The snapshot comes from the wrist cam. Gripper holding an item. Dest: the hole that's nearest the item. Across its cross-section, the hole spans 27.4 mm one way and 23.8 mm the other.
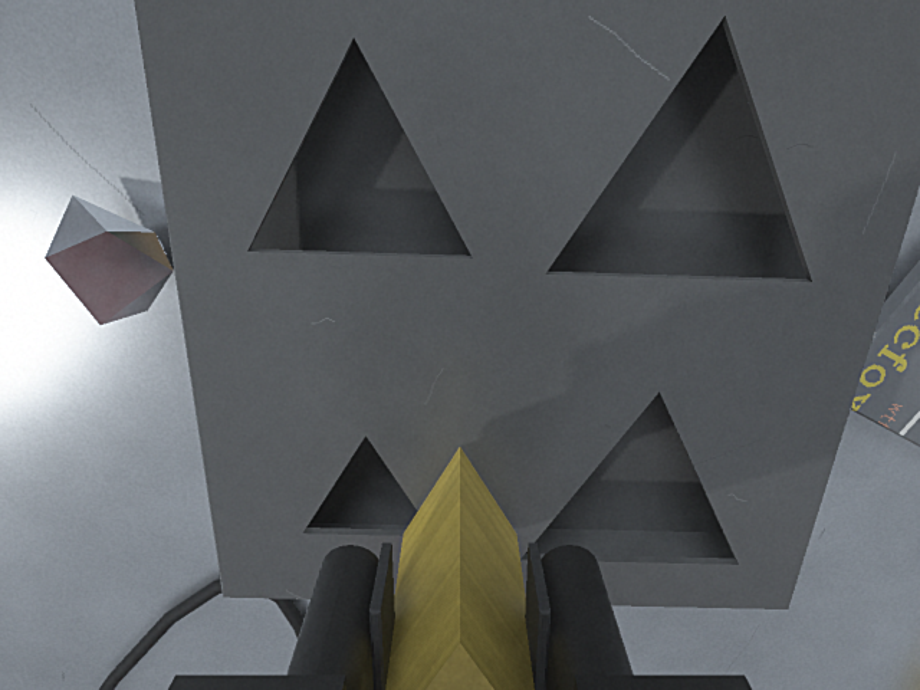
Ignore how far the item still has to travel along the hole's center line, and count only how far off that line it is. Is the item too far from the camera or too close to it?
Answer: Too close to the camera, by 2.2 mm.

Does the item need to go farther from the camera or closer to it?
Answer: Farther from the camera, by 2.2 mm.

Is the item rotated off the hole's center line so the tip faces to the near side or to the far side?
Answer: Far side

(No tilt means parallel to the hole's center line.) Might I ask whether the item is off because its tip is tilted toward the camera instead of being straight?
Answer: No

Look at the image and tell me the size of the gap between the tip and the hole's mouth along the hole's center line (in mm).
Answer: 0.9 mm

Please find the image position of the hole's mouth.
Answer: [367, 503]

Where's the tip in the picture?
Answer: [460, 505]

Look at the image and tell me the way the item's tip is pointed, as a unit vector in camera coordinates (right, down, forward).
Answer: [0.00, -0.33, 0.94]

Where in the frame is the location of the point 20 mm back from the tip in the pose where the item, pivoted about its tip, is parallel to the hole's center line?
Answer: [460, 577]

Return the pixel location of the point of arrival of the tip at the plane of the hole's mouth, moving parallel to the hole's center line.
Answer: [460, 503]

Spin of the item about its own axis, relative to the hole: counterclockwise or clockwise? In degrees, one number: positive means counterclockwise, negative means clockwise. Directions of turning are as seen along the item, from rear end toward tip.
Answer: 2

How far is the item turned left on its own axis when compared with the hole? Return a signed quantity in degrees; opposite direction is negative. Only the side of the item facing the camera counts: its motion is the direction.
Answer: 2

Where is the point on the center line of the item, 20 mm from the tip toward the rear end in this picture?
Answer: [460, 572]

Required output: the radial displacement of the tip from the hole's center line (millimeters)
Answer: 18.6 mm
